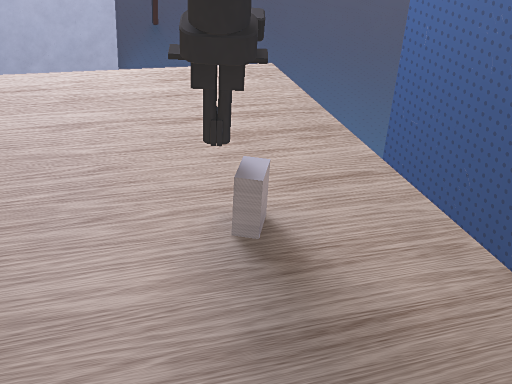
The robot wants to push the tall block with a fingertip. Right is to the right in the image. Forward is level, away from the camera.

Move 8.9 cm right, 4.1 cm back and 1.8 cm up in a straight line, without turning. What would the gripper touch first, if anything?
Nothing
